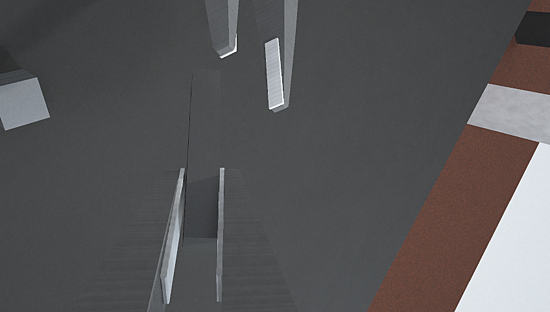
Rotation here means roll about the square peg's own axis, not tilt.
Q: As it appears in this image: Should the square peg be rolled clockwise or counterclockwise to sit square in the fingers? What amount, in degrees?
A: Counterclockwise, 8°
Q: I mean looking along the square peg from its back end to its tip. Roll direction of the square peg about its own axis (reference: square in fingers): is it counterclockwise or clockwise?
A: Clockwise
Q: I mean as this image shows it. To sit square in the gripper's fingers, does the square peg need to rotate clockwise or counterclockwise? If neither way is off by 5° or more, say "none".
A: Counterclockwise
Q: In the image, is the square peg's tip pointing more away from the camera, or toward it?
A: Away
